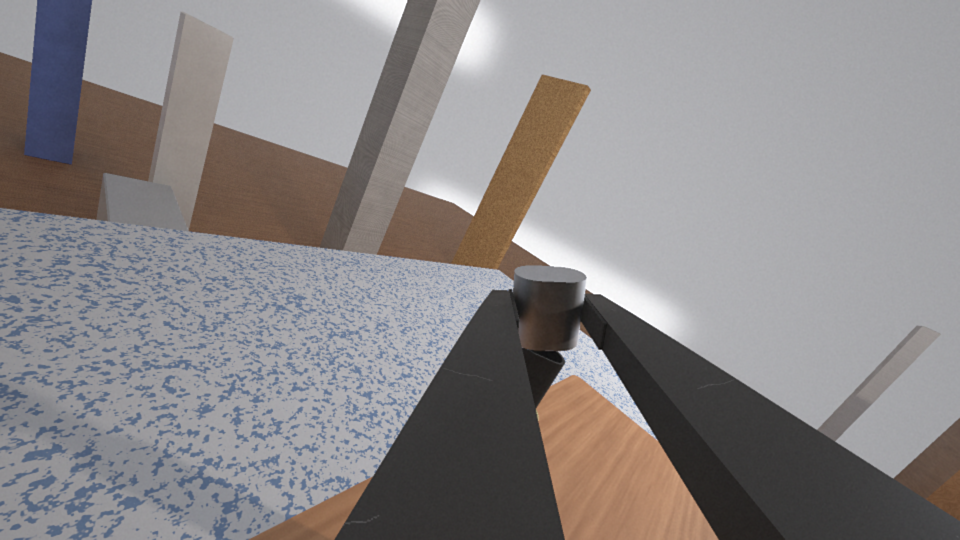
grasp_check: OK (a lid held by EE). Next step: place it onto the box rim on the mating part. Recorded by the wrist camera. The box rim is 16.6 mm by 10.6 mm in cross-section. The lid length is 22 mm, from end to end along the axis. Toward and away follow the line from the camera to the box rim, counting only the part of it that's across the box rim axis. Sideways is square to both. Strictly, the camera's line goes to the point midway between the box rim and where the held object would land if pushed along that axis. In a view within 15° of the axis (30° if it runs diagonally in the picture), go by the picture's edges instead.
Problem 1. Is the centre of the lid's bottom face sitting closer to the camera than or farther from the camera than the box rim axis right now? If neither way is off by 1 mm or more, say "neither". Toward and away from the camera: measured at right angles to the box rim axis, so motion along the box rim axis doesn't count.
Closer
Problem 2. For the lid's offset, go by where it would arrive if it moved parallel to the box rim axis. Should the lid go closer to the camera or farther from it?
Farther
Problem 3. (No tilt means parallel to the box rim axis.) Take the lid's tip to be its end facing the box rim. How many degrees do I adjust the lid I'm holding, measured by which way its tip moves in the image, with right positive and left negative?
-21.4°
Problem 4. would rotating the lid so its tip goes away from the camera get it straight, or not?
no
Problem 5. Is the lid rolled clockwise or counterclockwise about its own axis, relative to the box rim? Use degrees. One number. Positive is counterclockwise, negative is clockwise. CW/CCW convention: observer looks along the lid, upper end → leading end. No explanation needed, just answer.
0.0
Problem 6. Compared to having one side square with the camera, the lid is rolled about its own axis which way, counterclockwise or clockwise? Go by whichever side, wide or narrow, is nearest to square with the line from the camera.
Counterclockwise
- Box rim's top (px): (542, 349)
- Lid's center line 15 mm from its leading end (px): (547, 295)
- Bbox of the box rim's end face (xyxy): [520, 336, 565, 364]
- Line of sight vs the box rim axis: 68.2 deg
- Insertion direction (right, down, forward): [-0.44, 0.86, 0.27]
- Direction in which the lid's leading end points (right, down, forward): [-0.04, 0.95, 0.30]
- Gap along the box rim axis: 4.3 mm
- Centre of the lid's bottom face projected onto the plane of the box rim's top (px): (536, 349)
